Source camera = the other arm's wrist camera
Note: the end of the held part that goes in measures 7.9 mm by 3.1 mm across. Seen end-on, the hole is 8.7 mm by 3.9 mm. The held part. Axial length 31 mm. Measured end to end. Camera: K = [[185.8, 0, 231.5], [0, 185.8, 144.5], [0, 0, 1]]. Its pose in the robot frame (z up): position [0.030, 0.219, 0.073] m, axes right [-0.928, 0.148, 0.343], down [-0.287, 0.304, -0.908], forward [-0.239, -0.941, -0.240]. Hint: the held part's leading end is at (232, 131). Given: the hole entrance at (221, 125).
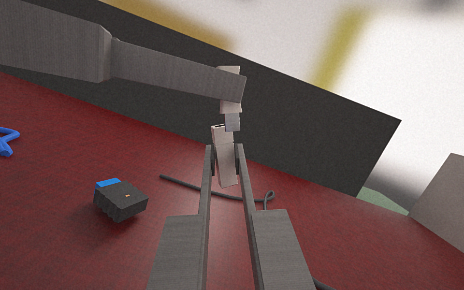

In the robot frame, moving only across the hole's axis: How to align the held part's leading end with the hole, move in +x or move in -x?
+x

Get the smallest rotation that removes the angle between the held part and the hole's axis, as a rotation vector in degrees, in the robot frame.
[-7, 3, 3]

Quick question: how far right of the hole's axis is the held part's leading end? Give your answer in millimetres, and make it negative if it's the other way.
5.6

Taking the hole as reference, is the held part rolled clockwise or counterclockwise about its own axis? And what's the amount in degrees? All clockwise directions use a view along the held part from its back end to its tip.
Can't tell exactly from this view: probably between 10° clockwise and 20° counterclockwise. A closer look or another angle would help.

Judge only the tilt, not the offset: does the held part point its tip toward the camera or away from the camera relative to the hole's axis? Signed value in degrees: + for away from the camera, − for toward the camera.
-8

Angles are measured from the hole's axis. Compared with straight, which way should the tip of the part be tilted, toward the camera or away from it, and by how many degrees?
Away from the camera, 8°

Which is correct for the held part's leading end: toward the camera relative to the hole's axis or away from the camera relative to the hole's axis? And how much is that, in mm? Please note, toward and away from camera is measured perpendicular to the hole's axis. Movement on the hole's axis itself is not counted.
Unclear from this view: somewhere between 19.0 mm toward and 8.0 mm toward. I'd look again from closer, or from another side.

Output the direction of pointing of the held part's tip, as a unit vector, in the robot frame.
[-0.39, 0.10, -0.92]

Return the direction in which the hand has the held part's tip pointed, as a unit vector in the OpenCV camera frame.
[0.06, 0.97, 0.21]

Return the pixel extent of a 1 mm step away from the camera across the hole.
0.4

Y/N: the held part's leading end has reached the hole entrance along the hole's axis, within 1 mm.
Yes

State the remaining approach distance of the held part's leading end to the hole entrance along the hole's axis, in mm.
0.5 mm

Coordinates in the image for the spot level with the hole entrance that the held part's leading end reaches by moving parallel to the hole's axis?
(232, 132)

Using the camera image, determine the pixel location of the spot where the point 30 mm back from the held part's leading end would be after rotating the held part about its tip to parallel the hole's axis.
(225, 68)

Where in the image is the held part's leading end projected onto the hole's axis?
(221, 124)
